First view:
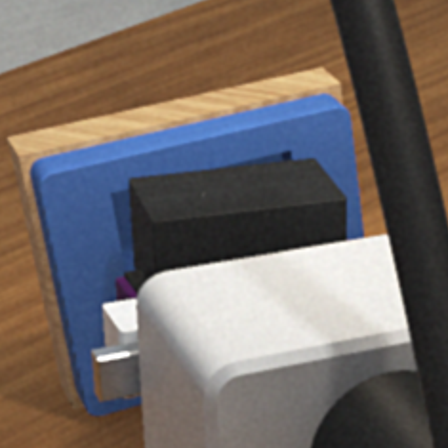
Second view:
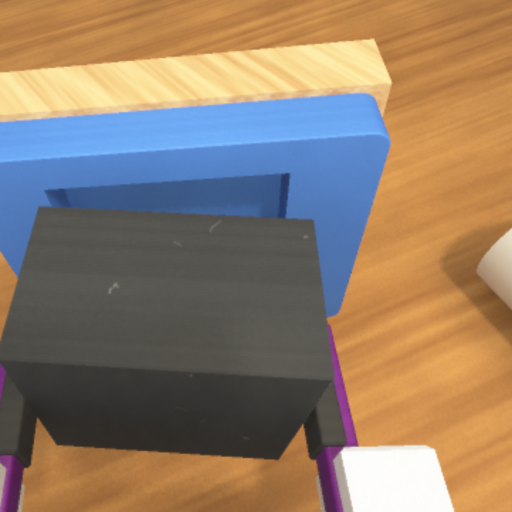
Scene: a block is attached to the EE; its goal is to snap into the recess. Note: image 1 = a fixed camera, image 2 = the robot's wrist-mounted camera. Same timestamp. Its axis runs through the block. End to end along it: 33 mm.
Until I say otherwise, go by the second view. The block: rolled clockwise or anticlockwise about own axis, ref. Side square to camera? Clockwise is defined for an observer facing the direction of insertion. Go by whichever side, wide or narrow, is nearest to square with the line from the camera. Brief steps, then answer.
Across its leading end, its midline runs from (62, 275) to (289, 287)
Square to the camera, that would run from (61, 273) to (288, 289)
So it's rolled about 2° anticlockwise
So: Anticlockwise

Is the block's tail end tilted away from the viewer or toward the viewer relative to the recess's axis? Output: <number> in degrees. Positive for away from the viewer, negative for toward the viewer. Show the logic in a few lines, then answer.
Leading end at (174, 281)
30 mm back along its center line: (165, 406)
If it were straight, that would be at (174, 406)
The difference has a component of 0.2 px away from the viewer
At about 1.54 px/mm, that's 0.2 / 1.54 = 0.1 mm
Its tail end leans asin(0.1 / 30) = 0° that way
So: 0

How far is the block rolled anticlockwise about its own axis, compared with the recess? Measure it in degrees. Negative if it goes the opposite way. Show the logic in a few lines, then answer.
Across its leading end, its midline runs from (62, 275) to (289, 287)
Matched to the recess, that would run from (64, 281) to (290, 281)
So it's rolled about 6° clockwise
So: -6

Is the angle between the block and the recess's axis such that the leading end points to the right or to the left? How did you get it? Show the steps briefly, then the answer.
Leading end at (174, 281)
30 mm back along its center line: (165, 406)
If it were straight, that would be at (174, 406)
The difference has a component of 8.2 px to the left
At about 4.8 px/mm, that's 8.2 / 4.8 = 1.7 mm
Its tail end leans asin(1.7 / 30) = 3° that way, so its leading end points to the right
So: Right

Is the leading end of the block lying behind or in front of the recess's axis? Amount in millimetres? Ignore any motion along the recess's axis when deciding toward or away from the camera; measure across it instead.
In front, 6.1 mm

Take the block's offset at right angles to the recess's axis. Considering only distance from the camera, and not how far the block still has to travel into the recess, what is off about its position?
It is too close to the camera
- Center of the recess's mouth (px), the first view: (215, 254)
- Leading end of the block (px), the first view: (226, 253)
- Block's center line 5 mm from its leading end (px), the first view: (230, 260)
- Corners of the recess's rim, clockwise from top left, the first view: (110, 193), (291, 150), (312, 311), (141, 357)
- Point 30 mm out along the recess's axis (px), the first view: (246, 294)
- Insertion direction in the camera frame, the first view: [-0.43, -0.43, 0.79]
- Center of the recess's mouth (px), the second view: (177, 250)
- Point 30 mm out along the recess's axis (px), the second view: (177, 357)
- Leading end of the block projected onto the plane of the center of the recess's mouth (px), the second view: (174, 237)
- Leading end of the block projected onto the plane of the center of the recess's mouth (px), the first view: (213, 236)
